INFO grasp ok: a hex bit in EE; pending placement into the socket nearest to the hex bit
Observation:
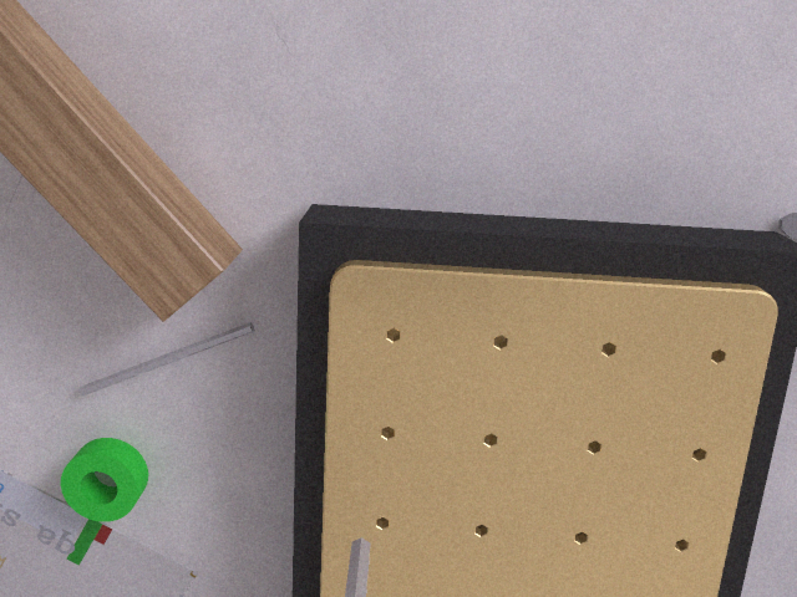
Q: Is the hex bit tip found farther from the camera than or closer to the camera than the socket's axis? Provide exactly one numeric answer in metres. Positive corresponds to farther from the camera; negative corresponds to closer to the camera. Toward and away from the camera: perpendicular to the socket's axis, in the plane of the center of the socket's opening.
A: -0.0002
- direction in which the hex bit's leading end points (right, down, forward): [0.03, -0.20, 0.98]
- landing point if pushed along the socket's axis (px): [388, 334]
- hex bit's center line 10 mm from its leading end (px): [356, 584]
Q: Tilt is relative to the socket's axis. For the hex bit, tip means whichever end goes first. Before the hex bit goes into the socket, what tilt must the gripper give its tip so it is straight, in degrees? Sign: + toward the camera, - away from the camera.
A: +6°
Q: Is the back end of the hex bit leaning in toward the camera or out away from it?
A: toward
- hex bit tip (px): [361, 546]
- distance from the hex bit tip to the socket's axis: 0.0013 m
